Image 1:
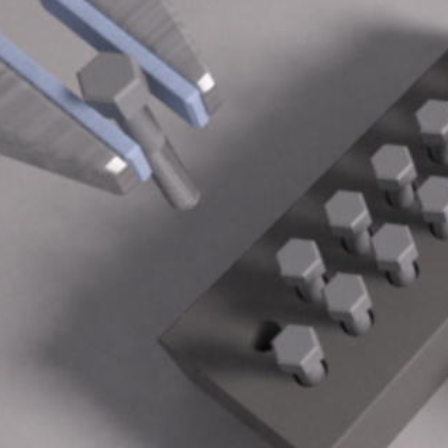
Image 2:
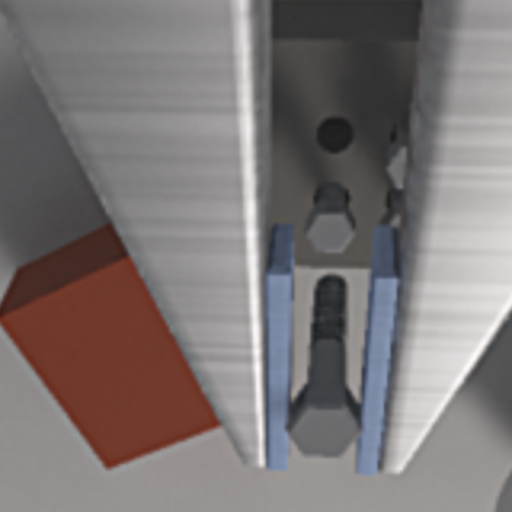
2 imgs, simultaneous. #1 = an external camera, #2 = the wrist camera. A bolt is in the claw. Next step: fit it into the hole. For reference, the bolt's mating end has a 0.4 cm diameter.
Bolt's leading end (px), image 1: [184, 197]
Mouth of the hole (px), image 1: [265, 336]
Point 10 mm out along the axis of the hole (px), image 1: [248, 310]
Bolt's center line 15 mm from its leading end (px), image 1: [144, 134]
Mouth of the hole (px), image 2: [334, 135]
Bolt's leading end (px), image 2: [331, 288]
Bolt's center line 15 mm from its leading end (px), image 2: [327, 361]
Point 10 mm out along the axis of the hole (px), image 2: [333, 163]
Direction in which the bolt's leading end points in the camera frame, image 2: [0.11, -0.66, 0.74]
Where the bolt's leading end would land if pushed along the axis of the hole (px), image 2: [339, 136]
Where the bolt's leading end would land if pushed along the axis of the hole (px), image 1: [269, 333]
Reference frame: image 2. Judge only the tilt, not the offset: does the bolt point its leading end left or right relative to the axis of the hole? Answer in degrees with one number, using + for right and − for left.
0
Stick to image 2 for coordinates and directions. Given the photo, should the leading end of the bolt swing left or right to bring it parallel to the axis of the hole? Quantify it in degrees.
0°
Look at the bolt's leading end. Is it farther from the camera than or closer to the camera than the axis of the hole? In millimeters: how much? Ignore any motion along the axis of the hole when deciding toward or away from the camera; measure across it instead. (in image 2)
0.2 mm farther
